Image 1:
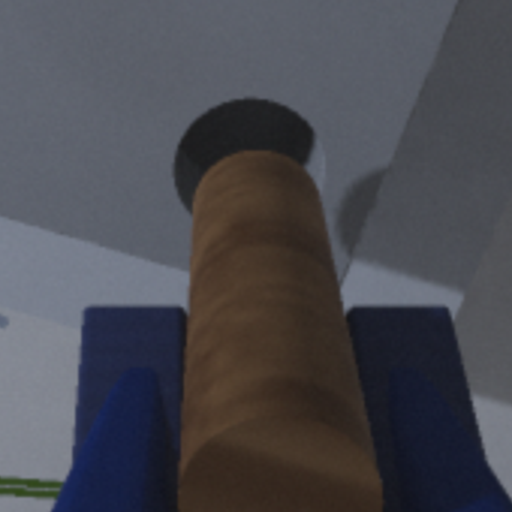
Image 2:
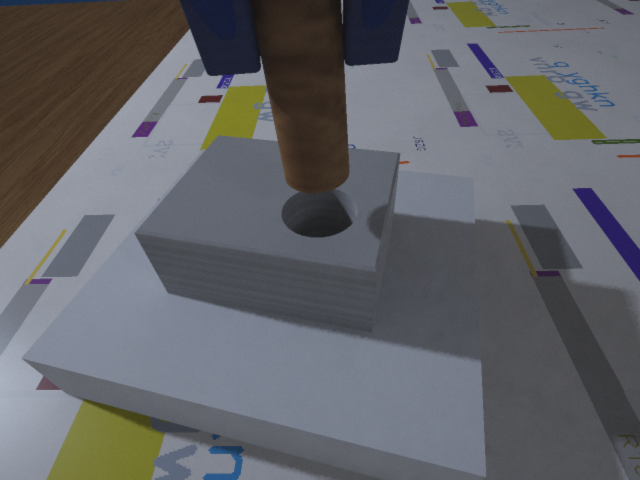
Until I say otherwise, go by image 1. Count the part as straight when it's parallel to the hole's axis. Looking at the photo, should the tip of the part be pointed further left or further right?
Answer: It should be pointed further left.
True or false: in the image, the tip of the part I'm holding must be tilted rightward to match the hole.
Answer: False
